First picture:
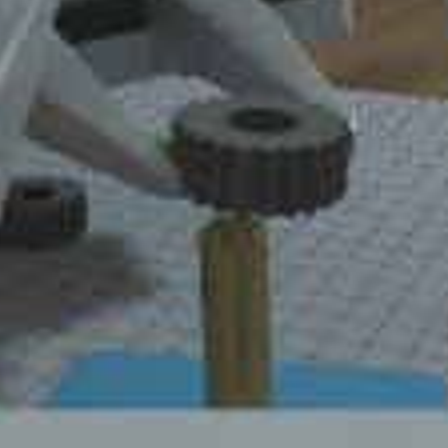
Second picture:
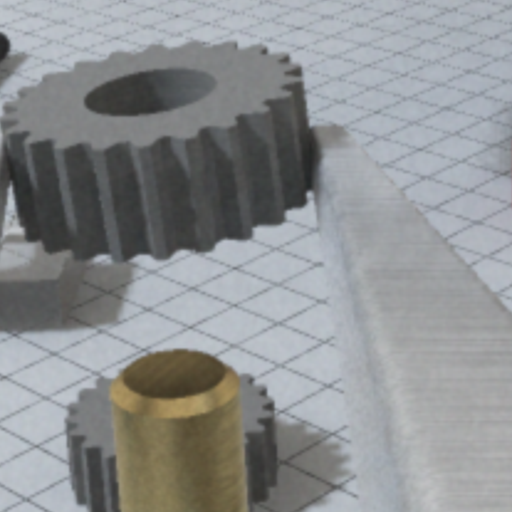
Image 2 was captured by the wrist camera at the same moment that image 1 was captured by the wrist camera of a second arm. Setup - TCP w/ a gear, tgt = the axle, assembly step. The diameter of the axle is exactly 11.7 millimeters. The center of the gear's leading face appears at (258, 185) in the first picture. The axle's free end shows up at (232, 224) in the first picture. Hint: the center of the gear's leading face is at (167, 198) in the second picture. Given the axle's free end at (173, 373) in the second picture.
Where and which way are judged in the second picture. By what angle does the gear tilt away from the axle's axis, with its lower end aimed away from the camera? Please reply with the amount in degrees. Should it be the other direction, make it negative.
-1
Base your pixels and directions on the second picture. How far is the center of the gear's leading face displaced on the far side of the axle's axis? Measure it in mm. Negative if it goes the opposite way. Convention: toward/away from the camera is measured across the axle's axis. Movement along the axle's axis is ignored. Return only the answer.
+12.6
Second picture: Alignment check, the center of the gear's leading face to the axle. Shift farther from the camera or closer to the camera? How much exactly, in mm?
Closer, 12.6 mm
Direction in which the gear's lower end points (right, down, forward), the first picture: [-0.05, 0.98, 0.21]
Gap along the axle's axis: 11.7 mm
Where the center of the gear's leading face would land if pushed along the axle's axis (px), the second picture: (176, 310)
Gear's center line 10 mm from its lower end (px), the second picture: (151, 98)
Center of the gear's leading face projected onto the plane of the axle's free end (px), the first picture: (260, 253)
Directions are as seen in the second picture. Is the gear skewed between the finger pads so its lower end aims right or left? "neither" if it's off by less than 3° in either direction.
Right
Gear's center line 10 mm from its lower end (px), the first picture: (261, 125)
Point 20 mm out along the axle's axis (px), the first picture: (229, 111)
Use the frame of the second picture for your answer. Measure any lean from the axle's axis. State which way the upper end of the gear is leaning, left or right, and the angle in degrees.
Left, 5 degrees
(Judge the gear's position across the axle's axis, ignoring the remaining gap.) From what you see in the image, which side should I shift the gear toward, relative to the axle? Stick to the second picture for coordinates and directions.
The left
